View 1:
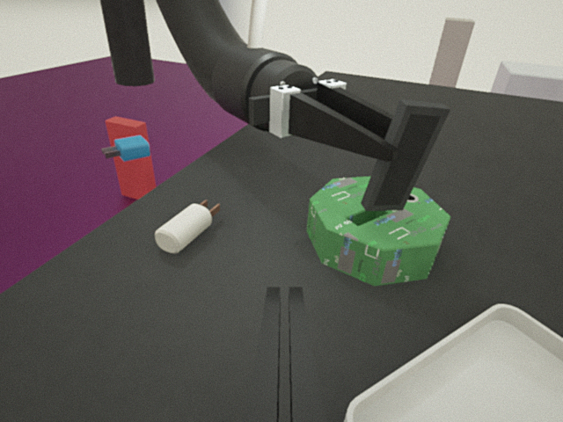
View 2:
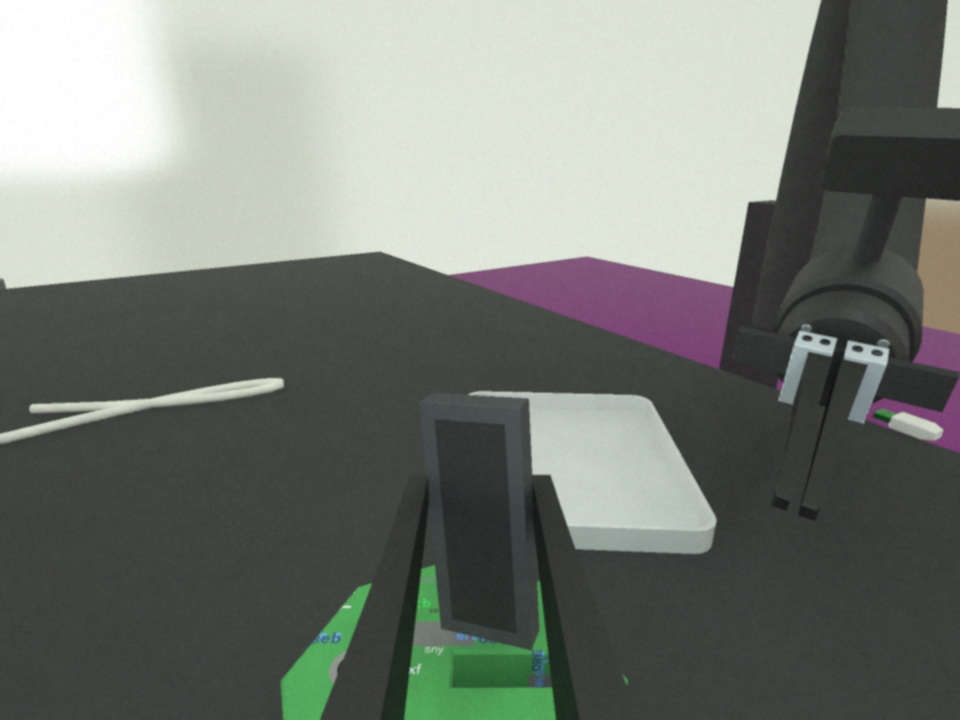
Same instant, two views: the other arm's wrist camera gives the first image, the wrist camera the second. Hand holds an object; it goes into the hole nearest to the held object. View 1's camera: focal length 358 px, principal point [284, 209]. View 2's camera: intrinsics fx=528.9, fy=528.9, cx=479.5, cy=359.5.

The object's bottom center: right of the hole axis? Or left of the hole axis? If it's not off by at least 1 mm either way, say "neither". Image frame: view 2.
left
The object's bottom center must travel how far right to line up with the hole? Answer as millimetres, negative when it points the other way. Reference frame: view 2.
5
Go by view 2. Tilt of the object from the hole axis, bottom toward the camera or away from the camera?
toward
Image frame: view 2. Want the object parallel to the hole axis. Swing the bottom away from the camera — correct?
yes
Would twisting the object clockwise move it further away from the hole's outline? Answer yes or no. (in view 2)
Yes
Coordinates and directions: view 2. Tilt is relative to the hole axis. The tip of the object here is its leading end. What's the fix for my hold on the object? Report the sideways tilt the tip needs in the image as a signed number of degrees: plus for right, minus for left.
-4.0°
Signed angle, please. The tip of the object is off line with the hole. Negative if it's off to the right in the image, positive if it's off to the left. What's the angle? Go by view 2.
-4.0°
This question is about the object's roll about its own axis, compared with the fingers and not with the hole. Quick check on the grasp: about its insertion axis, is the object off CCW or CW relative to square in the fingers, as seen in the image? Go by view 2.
CW
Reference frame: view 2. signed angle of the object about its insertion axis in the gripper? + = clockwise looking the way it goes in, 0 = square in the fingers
+21.5°
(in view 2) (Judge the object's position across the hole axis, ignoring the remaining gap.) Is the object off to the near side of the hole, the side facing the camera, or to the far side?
far
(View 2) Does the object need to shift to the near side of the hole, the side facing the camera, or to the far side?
near
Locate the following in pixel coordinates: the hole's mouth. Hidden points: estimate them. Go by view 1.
[368, 214]
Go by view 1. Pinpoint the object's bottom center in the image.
[381, 207]
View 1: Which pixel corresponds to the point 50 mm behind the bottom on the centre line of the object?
[407, 145]
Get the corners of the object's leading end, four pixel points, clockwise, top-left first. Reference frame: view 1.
[360, 203], [396, 203], [402, 210], [365, 211]
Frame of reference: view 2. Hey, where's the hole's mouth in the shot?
[505, 668]
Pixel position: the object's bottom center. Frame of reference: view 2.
[489, 630]
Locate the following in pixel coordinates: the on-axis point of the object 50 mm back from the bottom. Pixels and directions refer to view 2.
[479, 487]
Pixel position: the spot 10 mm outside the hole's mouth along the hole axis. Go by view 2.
[505, 644]
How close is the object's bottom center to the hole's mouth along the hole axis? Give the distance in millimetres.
9 mm
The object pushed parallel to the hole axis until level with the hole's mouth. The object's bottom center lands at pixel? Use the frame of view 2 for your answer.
[489, 650]
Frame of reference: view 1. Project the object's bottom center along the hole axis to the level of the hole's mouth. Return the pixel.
[379, 217]
